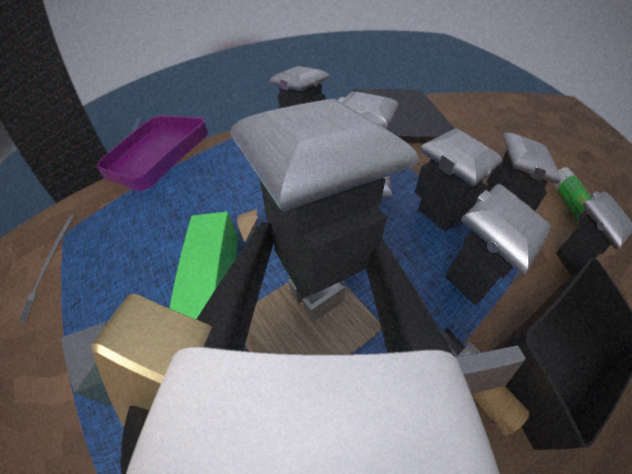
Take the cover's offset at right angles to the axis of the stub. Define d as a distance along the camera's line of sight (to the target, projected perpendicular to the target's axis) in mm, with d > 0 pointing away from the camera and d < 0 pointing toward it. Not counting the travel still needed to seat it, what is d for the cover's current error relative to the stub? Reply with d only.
-3
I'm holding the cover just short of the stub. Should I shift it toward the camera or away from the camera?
I should shift it away from the camera.
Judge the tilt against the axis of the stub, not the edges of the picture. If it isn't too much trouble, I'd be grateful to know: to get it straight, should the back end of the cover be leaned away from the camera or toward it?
Toward
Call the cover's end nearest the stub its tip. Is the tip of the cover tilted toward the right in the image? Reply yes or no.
no
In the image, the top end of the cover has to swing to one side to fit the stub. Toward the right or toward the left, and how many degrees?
Toward the left, 3°
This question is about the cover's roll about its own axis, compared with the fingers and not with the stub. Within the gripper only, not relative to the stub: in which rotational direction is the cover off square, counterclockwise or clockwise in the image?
Counterclockwise
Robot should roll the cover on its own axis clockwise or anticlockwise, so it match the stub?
anticlockwise
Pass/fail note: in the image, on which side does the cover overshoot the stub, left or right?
Right
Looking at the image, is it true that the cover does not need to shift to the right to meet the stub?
Yes
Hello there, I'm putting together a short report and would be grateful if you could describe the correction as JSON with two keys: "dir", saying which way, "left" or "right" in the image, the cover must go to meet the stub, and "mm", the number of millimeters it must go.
{"dir": "left", "mm": 1}
